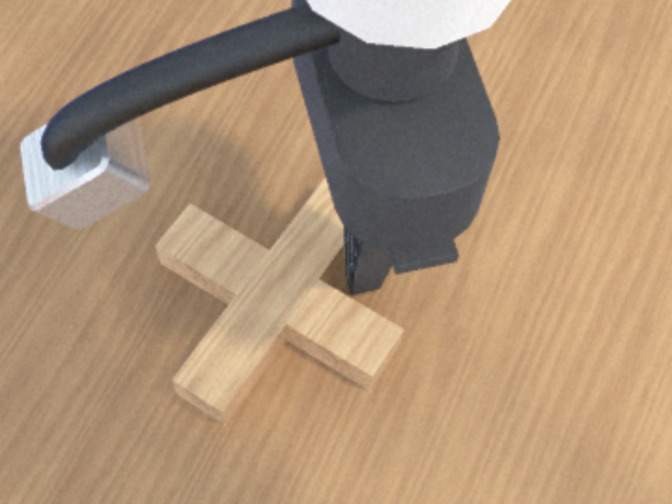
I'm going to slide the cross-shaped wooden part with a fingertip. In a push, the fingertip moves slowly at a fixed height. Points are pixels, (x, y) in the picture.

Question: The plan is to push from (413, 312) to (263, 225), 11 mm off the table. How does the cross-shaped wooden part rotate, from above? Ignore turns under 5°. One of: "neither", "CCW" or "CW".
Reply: CCW
